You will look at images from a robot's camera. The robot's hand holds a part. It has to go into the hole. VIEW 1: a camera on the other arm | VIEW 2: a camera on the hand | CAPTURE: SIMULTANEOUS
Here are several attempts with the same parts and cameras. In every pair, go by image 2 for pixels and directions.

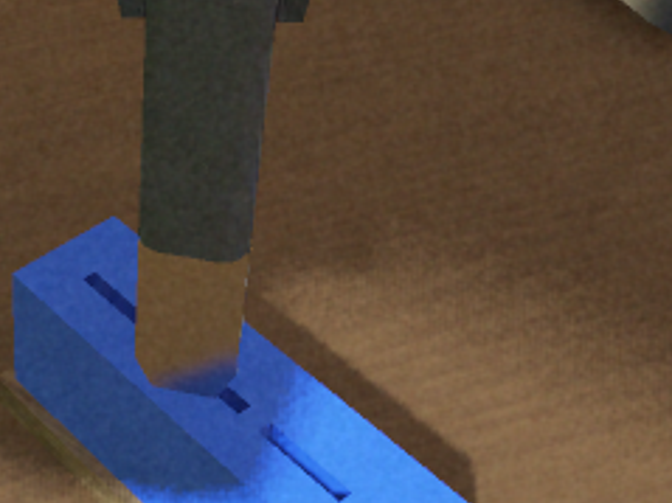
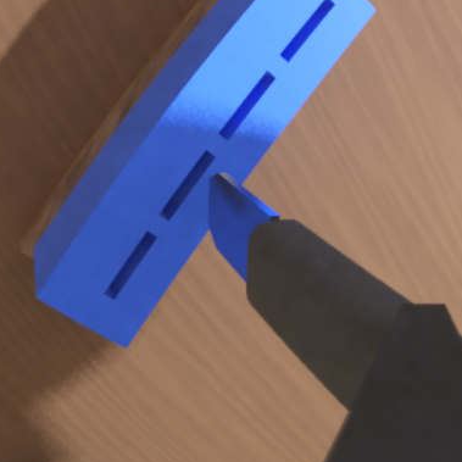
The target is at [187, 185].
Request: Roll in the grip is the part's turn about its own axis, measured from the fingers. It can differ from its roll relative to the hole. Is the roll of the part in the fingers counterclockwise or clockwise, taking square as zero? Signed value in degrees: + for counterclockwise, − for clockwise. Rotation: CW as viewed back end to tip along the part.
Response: -9

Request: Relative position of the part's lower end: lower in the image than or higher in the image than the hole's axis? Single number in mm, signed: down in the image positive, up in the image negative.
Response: 4.2

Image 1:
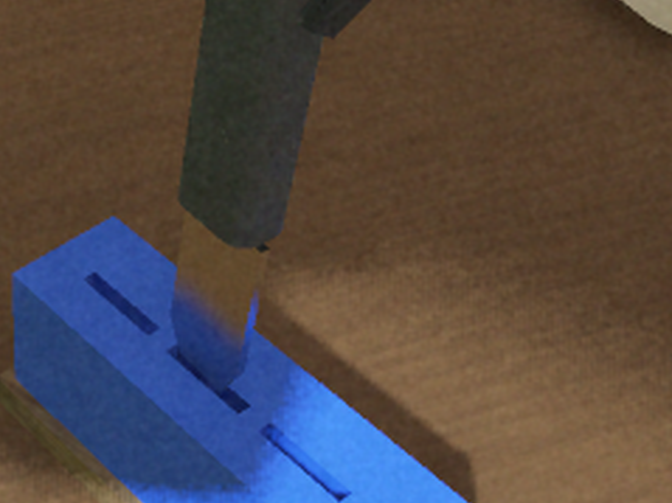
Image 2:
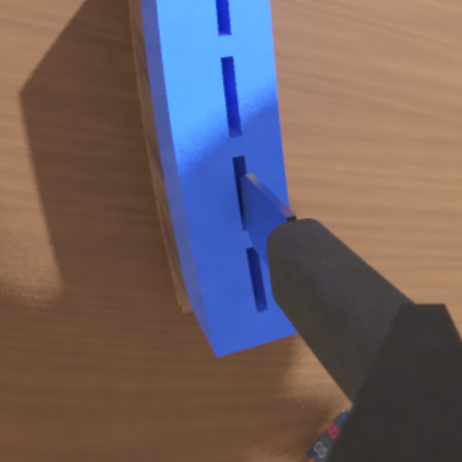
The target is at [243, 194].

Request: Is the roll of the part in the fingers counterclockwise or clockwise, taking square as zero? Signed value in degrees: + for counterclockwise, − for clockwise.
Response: 0

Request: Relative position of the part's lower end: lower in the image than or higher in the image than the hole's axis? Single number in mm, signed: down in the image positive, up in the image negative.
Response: 1.7

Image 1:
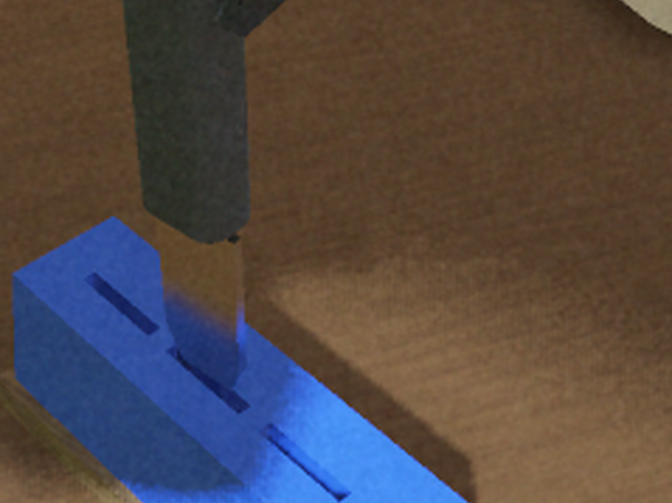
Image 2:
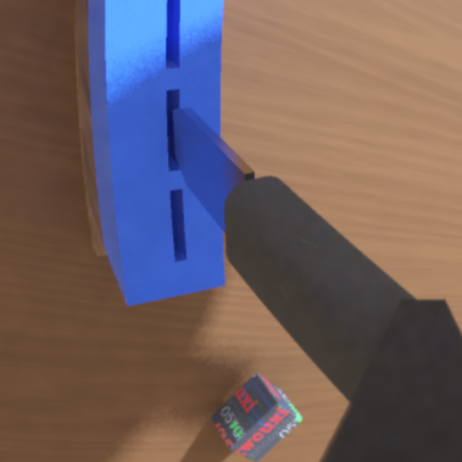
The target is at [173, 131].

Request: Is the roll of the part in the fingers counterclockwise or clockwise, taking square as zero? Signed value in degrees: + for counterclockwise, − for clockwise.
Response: 1

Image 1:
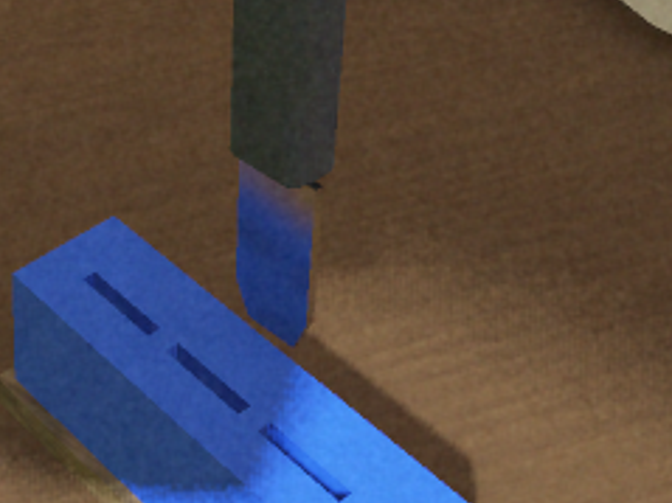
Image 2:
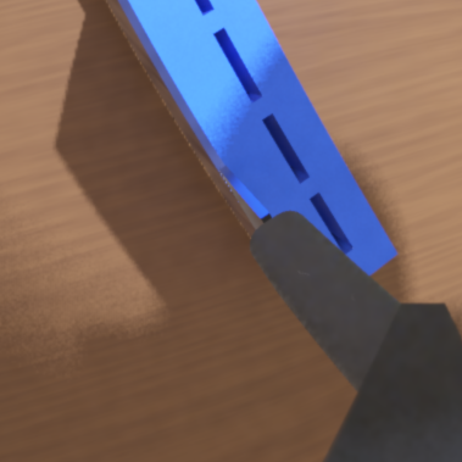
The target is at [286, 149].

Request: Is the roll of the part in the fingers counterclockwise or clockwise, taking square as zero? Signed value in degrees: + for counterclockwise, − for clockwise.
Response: 24

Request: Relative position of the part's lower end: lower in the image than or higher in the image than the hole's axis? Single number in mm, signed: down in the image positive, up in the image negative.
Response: 8.2

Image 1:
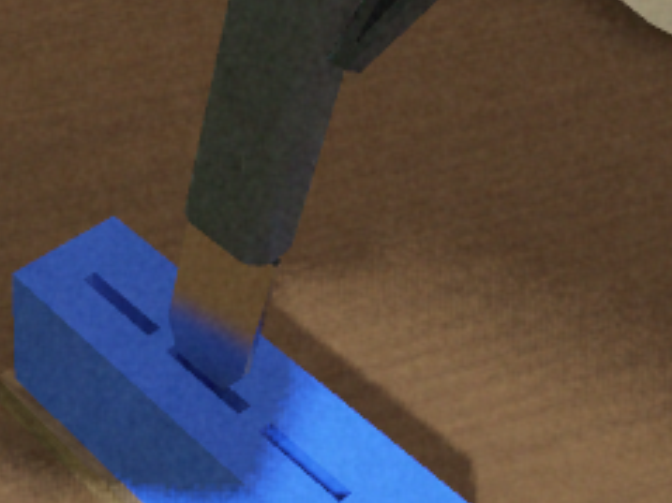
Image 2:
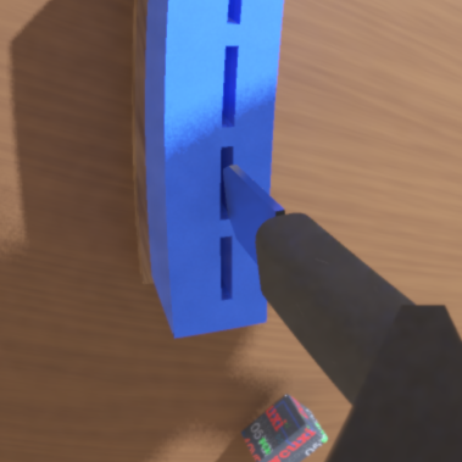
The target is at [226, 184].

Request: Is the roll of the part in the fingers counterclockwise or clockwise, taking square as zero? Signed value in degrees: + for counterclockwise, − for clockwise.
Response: 0

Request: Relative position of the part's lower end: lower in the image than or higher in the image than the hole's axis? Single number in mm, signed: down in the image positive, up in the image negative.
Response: 1.7

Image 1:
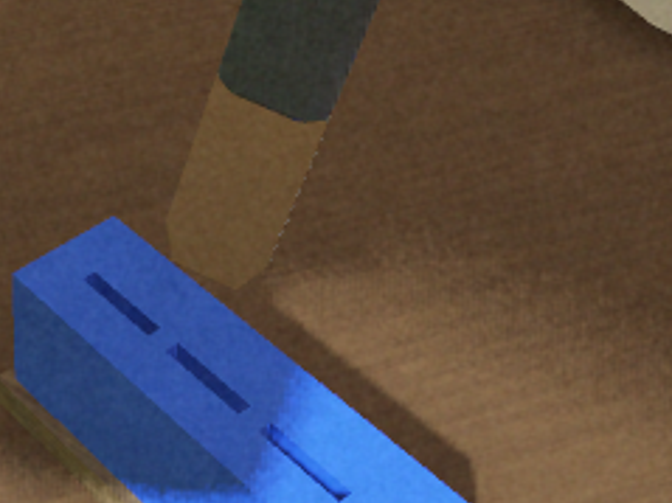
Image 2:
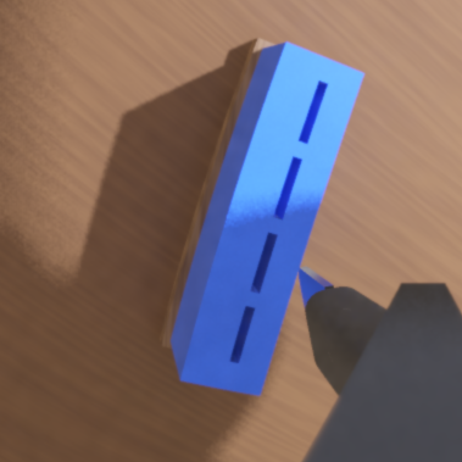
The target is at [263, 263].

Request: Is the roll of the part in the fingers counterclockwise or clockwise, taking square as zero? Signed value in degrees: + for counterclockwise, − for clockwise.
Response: 2

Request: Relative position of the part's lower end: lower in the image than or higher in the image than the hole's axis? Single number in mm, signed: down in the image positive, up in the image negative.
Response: 1.1
